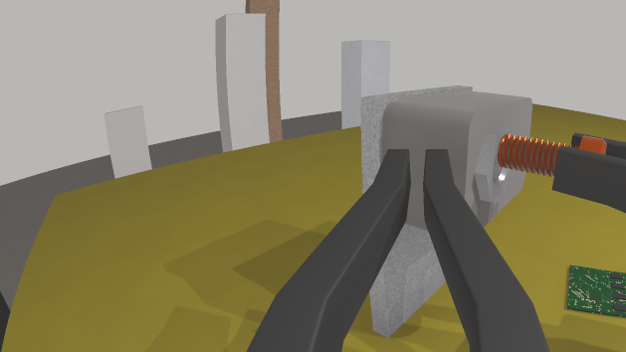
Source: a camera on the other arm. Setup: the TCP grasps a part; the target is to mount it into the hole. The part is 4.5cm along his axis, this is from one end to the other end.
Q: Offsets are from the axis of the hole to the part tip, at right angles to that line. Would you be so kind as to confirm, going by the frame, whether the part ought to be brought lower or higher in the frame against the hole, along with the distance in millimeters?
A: Lower, 6.6 mm
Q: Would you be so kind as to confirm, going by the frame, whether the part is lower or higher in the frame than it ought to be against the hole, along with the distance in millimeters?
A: Higher, 6.6 mm
